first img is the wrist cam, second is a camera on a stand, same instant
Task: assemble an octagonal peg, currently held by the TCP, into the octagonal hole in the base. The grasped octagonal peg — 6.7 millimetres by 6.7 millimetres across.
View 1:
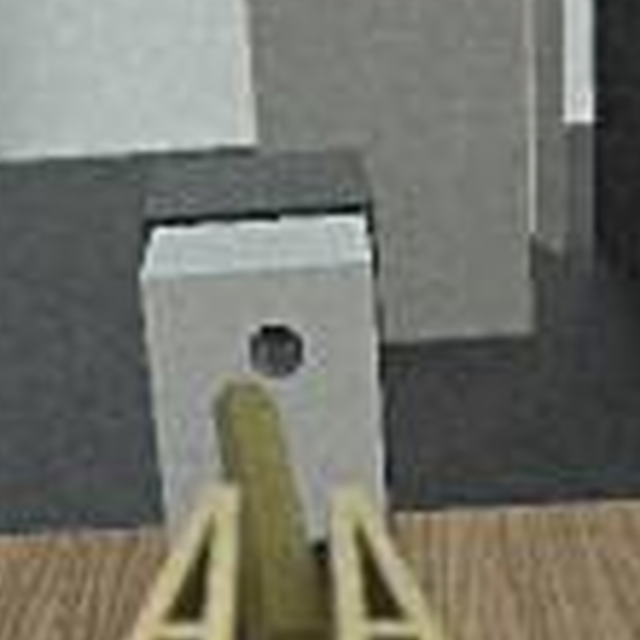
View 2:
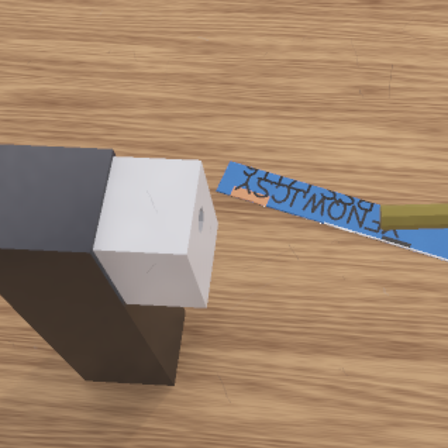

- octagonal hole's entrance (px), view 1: (275, 352)
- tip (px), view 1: (244, 411)
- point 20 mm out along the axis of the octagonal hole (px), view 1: (275, 400)
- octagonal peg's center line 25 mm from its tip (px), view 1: (261, 499)
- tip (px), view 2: (380, 217)
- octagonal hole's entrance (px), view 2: (200, 220)
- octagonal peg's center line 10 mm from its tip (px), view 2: (415, 216)
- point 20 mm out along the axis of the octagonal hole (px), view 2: (265, 223)
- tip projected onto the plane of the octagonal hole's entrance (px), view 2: (194, 209)
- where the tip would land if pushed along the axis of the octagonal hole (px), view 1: (251, 274)
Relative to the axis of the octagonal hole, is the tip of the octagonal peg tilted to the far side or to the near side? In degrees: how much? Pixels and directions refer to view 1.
1° to the far side
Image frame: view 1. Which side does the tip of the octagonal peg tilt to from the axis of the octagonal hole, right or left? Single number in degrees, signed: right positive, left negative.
-5
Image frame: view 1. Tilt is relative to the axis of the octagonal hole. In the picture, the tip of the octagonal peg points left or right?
left
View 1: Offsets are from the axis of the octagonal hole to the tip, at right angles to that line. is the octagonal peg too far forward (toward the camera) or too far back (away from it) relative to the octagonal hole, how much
too far forward, 11.1 mm
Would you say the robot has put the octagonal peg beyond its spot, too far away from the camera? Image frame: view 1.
No
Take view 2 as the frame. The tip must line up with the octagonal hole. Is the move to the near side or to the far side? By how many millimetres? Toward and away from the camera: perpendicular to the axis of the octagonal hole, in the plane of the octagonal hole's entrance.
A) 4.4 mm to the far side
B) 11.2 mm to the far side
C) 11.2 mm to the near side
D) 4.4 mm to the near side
B
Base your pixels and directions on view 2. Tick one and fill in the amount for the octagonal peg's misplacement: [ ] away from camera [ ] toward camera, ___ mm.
Toward camera, 11.2 mm
